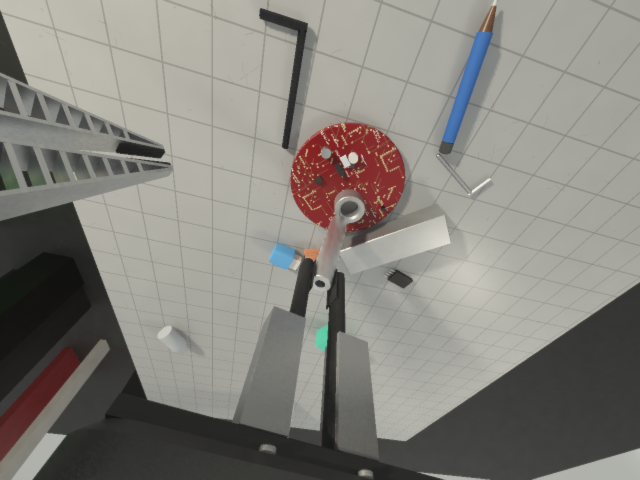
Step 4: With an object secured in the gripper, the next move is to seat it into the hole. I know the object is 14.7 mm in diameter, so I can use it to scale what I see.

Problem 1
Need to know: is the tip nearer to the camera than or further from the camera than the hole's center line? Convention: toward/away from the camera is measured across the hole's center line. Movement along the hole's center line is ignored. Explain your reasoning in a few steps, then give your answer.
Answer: Tip at [338, 222], hole at [349, 210]
Gap along the axis ≈ 1.5 mm
Pushed straight in, it lands at [338, 221]
Its miss has a component of 10.2 px further from the camera
Scale that way ≈ 1.01 px/mm
Offset = 10.2 / 1.01 = 10.1 mm
So: Further
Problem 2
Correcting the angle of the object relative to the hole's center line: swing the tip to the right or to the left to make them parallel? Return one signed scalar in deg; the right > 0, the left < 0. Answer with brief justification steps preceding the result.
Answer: Tip at [338, 222]
50 mm back along its center line: [327, 260]
If it were straight, that would be at [340, 260]
The difference has a component of 13.2 px to the left
At about 1.42 px/mm, that's 13.2 / 1.42 = 9.3 mm
Its back end leans asin(9.3 / 50) = 11° that way, so its tip points to the right
So: -11
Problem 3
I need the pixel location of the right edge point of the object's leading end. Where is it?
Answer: [347, 222]
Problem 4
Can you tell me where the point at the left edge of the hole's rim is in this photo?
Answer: [340, 211]
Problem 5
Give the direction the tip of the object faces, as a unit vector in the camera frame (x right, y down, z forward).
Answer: [0.21, -0.60, 0.77]
